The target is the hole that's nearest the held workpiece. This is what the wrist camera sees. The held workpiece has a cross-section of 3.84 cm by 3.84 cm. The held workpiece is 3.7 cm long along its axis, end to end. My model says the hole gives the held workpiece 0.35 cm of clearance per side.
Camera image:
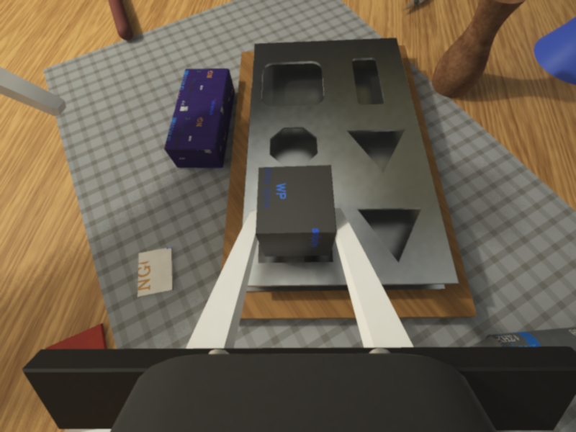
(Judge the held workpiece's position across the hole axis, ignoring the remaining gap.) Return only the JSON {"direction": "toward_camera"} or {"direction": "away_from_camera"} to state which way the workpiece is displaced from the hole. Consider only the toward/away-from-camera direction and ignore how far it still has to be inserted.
{"direction": "toward_camera"}
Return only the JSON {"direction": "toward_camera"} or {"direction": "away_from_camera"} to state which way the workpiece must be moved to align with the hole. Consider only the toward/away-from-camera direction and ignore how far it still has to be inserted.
{"direction": "away_from_camera"}
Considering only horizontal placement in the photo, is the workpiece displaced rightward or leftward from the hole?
It's displaced rightward.
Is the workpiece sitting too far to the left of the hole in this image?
No
